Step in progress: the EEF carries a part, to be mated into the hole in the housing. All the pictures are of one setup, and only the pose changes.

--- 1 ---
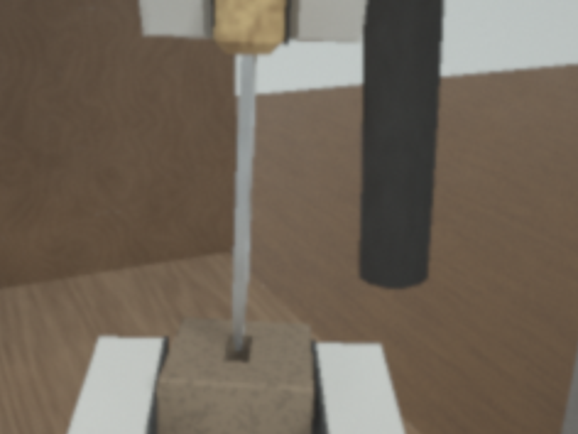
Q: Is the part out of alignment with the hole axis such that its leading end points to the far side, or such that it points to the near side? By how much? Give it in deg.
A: 0 degrees

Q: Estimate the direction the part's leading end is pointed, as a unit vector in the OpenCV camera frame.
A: [-0.03, 0.95, 0.32]

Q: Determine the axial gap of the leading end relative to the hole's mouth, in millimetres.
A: 0.2 mm

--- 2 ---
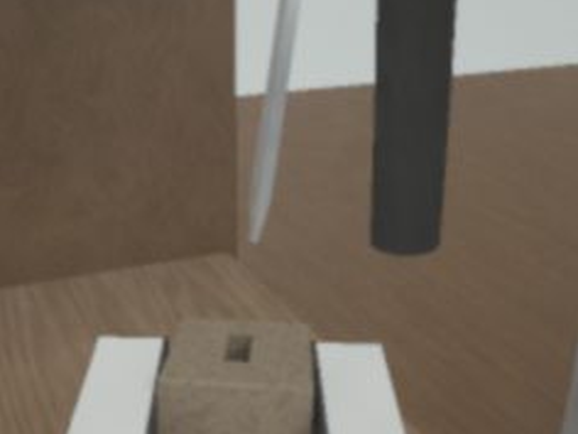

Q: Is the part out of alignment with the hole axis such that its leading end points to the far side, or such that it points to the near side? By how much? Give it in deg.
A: near side, 5 degrees

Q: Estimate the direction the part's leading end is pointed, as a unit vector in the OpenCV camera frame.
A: [-0.14, 0.96, 0.24]

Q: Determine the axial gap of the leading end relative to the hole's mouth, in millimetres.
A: 21.7 mm

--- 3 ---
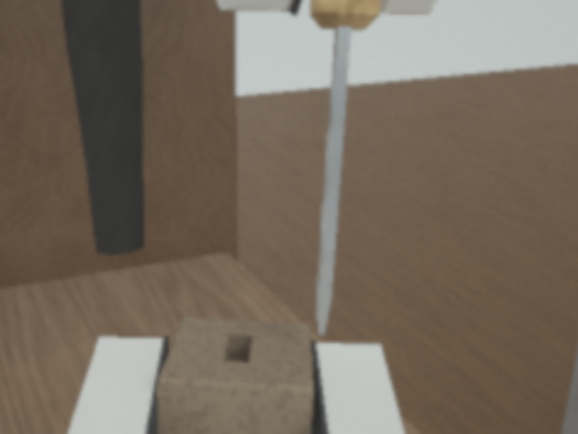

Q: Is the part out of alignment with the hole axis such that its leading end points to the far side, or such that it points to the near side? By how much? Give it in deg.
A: near side, 2 degrees

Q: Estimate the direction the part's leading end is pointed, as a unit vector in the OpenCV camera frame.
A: [-0.04, 0.96, 0.28]

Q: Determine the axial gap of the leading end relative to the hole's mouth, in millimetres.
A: 4.7 mm

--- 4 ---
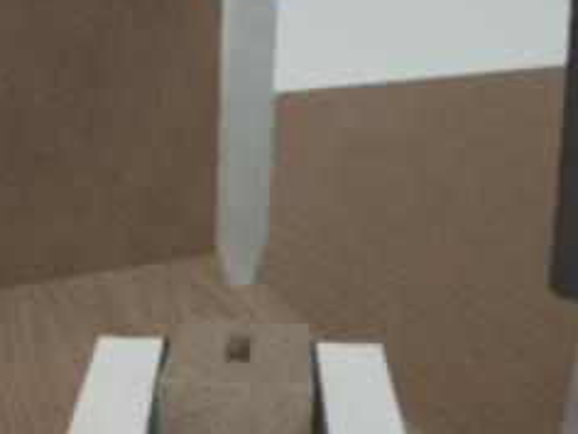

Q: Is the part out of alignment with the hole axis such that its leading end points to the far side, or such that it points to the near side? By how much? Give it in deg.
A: 0 degrees

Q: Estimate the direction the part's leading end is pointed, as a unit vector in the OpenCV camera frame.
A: [-0.03, 0.95, 0.32]

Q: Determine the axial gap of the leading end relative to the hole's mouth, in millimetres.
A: 11.8 mm

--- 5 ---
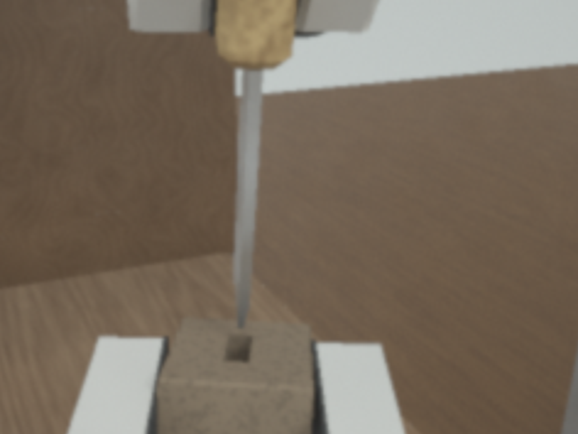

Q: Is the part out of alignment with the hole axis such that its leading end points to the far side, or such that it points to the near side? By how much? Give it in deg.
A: far side, 20 degrees

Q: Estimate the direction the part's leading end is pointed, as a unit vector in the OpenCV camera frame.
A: [-0.03, 0.79, 0.62]

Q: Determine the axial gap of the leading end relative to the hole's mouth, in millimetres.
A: 3.2 mm

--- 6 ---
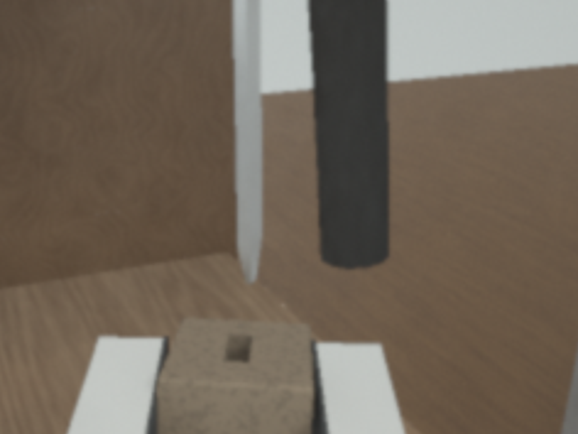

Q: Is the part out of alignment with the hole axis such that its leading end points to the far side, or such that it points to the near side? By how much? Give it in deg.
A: 0 degrees

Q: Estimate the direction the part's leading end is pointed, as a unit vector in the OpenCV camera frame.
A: [0.02, 0.95, 0.31]

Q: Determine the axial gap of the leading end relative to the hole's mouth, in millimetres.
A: 12.8 mm

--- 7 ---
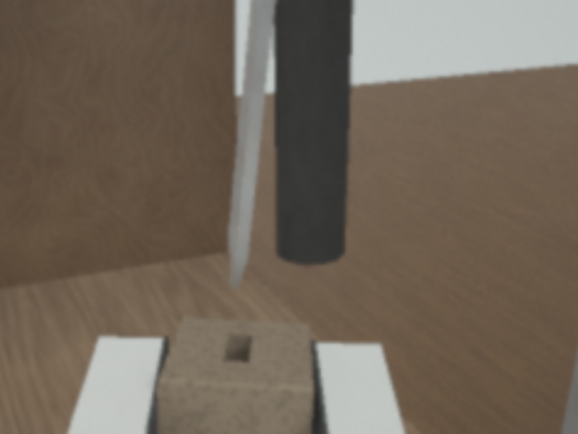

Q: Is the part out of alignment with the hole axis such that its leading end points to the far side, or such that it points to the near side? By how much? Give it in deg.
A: far side, 12 degrees

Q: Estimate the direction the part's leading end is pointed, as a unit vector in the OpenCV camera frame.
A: [-0.08, 0.86, 0.51]

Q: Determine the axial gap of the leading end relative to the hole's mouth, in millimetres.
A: 14.0 mm

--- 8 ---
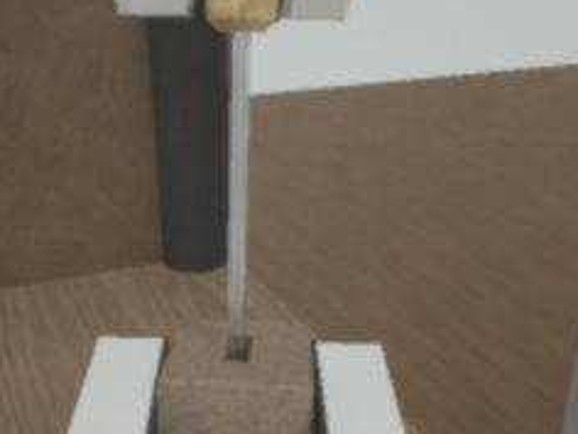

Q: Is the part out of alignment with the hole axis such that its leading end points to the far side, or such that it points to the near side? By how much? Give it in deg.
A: 0 degrees

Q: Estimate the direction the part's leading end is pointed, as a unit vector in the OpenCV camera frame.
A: [-0.02, 0.95, 0.31]

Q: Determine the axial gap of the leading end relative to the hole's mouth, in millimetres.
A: 3.6 mm
